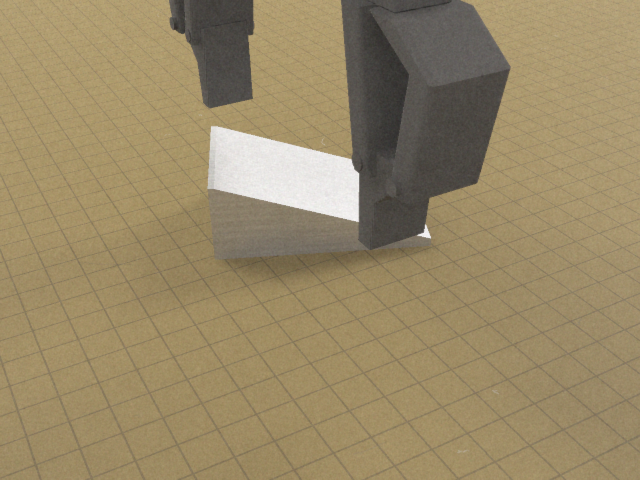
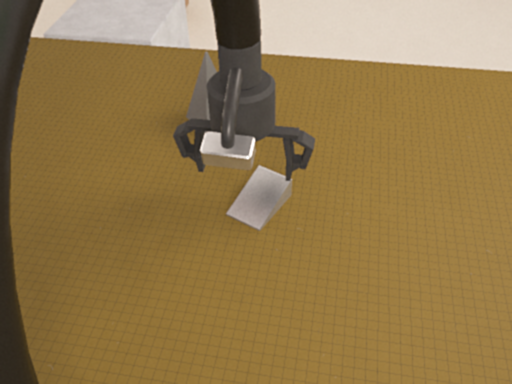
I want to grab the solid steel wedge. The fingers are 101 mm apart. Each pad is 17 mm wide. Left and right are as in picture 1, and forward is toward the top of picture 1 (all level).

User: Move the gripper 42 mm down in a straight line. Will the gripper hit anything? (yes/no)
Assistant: yes
